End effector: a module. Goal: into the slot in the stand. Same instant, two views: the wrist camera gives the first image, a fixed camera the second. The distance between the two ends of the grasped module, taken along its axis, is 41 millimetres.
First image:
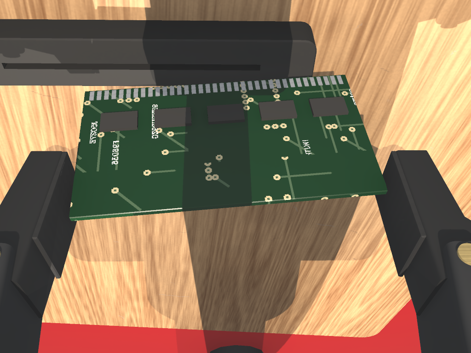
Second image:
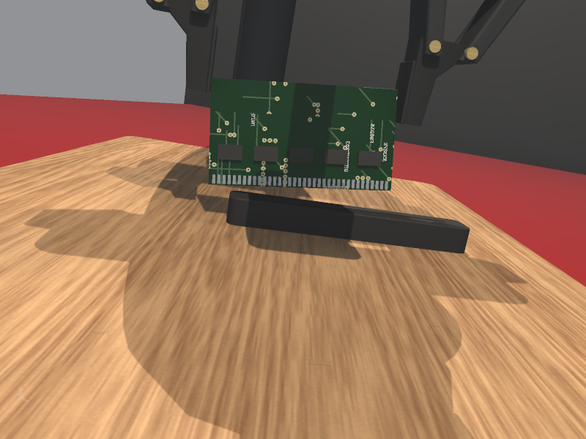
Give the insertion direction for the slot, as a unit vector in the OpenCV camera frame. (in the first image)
[-0.01, -0.74, 0.67]
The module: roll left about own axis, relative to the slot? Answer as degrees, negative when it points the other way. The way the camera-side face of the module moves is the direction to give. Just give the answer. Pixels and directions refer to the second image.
0
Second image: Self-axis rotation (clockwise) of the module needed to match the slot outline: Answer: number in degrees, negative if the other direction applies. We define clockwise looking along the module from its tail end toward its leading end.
0
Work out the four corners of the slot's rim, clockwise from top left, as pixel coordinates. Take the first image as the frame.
[5, 63], [256, 64], [256, 70], [8, 69]
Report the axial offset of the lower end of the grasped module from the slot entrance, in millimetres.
6
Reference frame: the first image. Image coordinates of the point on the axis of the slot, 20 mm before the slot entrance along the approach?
[120, 111]
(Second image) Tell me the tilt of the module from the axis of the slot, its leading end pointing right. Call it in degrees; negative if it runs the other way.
7
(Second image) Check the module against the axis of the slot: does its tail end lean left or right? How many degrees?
7° left
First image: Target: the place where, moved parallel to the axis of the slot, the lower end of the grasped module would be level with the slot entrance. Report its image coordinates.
[218, 72]
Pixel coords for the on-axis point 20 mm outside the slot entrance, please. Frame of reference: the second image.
[368, 162]
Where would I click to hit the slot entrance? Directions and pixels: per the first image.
[132, 66]
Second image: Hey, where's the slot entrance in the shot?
[359, 210]
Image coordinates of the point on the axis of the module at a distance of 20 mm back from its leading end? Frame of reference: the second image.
[303, 137]
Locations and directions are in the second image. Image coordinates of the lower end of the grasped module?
[301, 187]
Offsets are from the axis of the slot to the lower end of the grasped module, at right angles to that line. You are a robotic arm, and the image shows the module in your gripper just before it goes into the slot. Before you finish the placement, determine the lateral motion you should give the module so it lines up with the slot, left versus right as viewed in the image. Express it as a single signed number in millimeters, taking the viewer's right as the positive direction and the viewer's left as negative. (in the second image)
+25 mm
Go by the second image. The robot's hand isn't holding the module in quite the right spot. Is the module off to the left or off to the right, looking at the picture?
It's off to the left.
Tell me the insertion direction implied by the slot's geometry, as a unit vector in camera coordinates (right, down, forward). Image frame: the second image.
[-0.16, 0.96, 0.23]
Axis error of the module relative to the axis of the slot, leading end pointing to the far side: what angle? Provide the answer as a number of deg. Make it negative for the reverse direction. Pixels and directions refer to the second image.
-5
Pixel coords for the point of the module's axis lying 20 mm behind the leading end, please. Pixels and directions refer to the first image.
[224, 137]
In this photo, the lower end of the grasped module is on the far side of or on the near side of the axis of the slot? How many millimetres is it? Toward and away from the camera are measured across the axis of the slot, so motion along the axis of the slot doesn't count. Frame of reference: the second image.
4 mm to the near side
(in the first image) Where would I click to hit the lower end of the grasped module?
[217, 84]
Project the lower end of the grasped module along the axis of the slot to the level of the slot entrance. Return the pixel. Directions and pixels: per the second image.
[299, 201]
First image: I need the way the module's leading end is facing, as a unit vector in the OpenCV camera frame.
[-0.11, -0.81, 0.58]
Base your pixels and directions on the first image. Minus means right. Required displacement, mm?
25 mm
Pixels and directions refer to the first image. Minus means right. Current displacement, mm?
-25 mm
